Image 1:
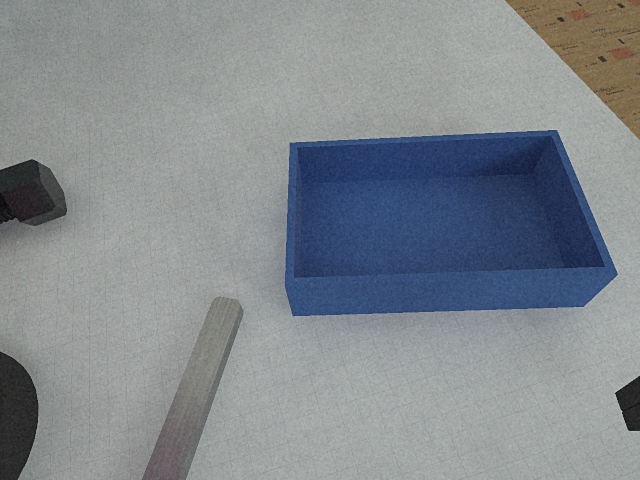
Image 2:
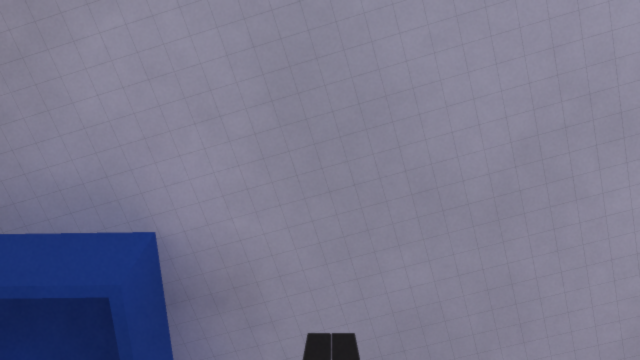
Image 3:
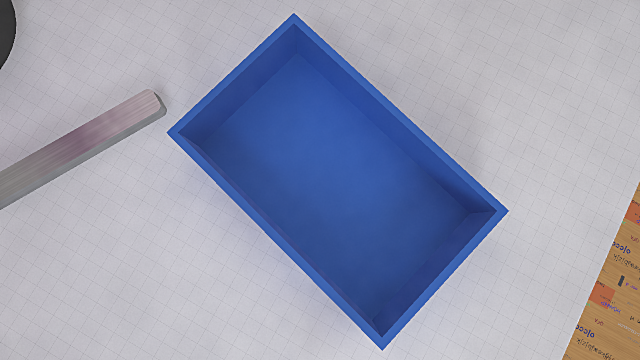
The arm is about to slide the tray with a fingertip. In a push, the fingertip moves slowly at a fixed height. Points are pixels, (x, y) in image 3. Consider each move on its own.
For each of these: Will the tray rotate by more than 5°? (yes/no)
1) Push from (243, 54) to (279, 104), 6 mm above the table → no
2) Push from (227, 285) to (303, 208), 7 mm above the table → no
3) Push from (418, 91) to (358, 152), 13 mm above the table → no
